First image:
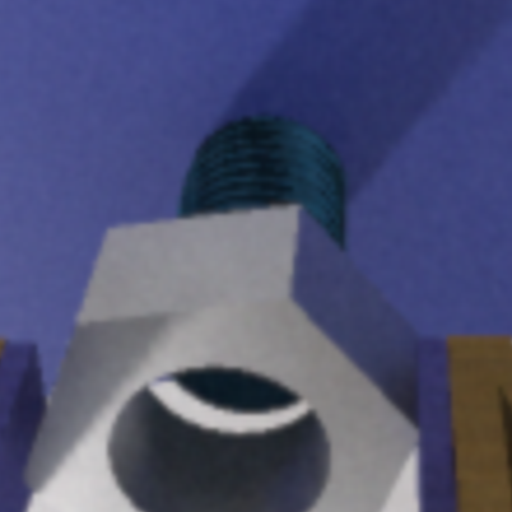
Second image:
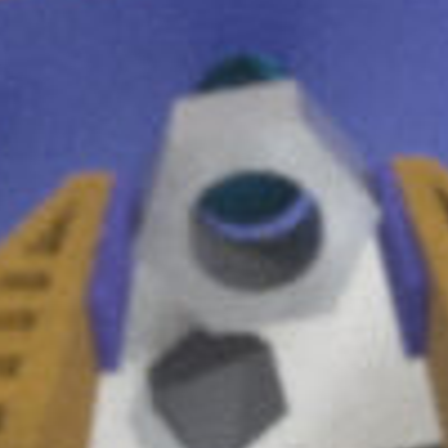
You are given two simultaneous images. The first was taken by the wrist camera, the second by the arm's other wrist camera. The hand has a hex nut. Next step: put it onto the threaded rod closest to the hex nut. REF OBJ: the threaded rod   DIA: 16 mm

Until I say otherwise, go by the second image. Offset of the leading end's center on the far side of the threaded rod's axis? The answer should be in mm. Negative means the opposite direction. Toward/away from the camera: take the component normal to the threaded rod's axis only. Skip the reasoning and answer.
0.0
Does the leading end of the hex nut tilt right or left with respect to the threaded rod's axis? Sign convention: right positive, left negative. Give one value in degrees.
-1
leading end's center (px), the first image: (236, 351)
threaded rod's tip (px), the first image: (248, 342)
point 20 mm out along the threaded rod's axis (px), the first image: (229, 502)
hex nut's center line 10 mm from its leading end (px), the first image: (224, 427)
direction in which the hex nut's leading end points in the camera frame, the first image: [-0.02, -0.52, 0.85]
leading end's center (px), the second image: (253, 182)
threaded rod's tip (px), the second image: (246, 177)
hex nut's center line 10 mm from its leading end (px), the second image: (254, 218)
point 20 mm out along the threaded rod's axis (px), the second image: (246, 254)
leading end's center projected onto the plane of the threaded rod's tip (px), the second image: (252, 177)
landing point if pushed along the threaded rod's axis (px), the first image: (238, 341)
